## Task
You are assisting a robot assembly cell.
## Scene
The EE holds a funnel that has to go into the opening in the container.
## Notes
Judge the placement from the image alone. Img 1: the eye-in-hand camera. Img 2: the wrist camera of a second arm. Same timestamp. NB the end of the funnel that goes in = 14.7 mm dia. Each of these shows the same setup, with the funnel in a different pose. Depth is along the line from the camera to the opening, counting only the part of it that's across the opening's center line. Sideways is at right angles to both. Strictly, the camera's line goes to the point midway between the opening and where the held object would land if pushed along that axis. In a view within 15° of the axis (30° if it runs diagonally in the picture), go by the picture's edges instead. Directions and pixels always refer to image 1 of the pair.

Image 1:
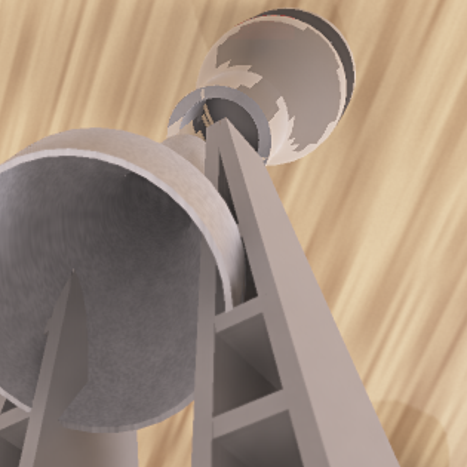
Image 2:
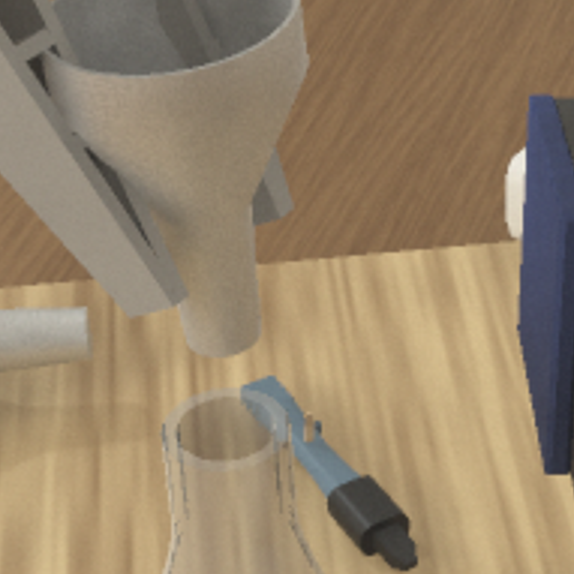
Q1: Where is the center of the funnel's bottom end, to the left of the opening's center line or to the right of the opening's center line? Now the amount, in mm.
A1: Left, 1 mm

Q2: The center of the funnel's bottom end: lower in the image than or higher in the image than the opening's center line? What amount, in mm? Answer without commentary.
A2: Lower, 1 mm

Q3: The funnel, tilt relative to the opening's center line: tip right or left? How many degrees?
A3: Left, 3.6°

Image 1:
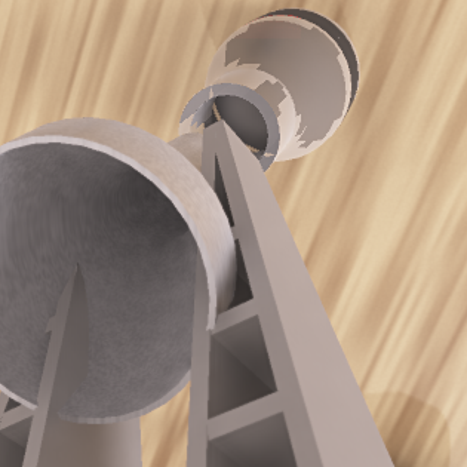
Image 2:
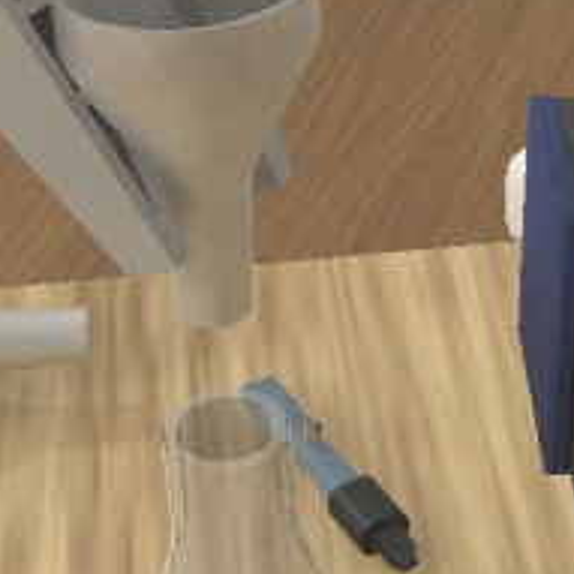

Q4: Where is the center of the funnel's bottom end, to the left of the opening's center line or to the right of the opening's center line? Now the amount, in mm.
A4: 0 mm

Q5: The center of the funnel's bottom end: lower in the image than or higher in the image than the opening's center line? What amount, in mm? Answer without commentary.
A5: 0 mm

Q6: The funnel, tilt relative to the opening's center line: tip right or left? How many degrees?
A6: 0.0°

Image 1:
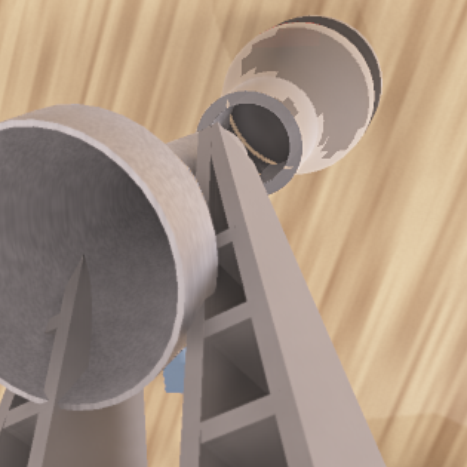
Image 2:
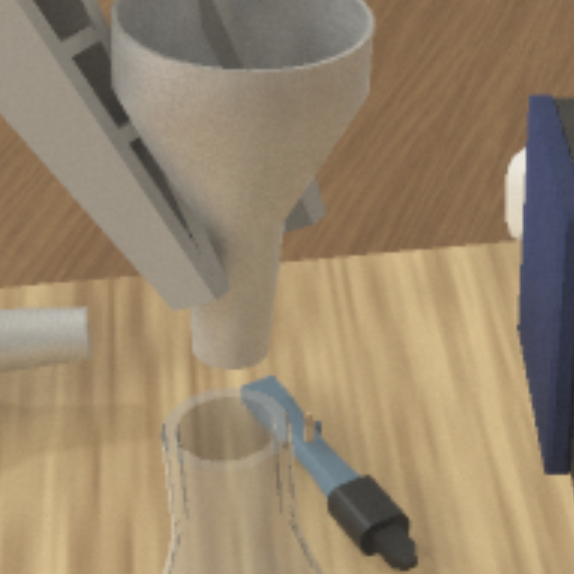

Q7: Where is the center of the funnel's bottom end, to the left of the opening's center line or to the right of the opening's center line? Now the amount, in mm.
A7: Left, 2 mm

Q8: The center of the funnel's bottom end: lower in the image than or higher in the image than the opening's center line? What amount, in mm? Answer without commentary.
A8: Higher, 1 mm

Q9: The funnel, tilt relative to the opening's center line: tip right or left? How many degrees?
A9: Right, 6.4°

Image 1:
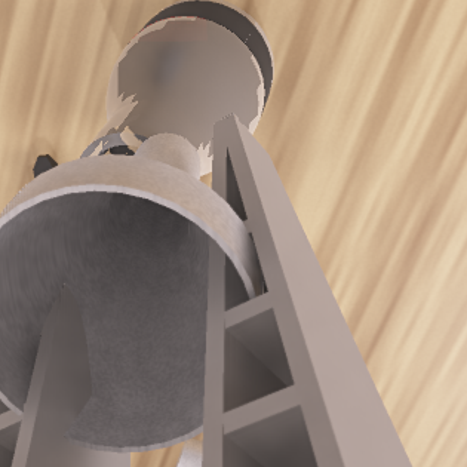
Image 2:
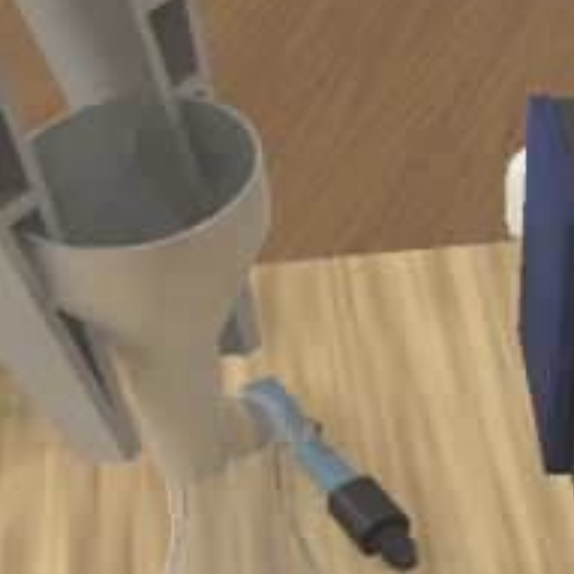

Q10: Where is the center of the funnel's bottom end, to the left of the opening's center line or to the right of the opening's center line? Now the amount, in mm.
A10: Right, 4 mm

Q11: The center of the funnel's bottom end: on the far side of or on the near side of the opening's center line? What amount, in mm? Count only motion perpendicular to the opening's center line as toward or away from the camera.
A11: Near side, 8 mm

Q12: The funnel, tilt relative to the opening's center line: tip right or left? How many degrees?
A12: Left, 3.3°
